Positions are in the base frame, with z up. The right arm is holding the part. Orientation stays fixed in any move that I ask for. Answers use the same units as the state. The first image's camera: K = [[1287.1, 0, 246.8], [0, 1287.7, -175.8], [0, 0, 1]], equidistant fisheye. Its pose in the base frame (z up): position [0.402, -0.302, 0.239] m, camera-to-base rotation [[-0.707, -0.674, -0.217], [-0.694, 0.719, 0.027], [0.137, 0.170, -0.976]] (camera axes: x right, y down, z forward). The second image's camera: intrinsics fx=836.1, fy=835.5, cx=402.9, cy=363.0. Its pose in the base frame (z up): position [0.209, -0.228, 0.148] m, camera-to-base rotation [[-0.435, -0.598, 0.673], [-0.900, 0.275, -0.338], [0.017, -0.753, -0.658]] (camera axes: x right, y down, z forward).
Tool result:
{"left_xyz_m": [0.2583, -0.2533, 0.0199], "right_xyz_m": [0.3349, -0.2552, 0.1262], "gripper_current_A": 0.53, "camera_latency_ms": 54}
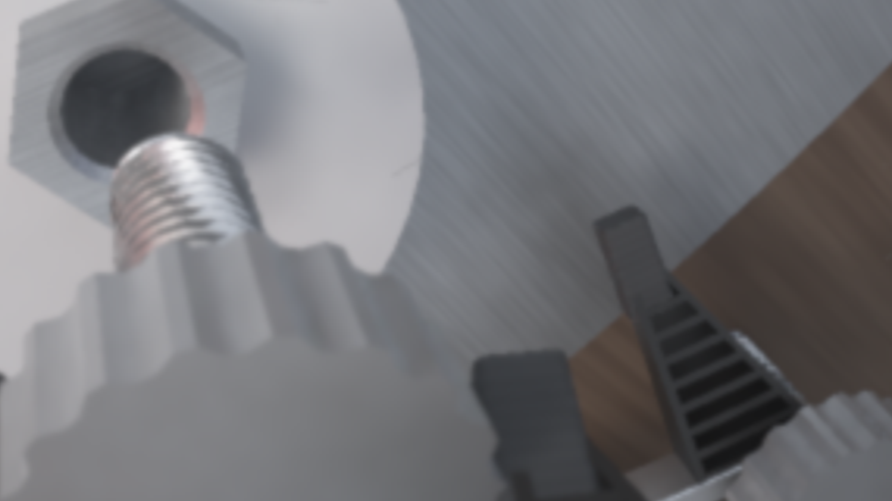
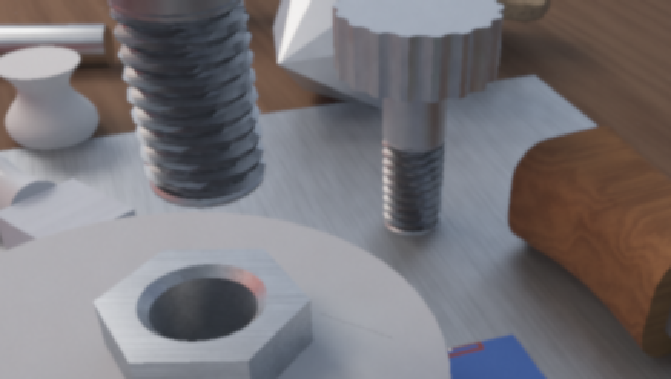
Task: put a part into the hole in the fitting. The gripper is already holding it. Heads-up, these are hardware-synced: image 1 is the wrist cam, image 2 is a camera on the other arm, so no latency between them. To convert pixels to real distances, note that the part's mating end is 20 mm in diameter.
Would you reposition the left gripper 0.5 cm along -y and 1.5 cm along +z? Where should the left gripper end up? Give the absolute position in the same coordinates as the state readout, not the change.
[0.2583, -0.2583, 0.0349]
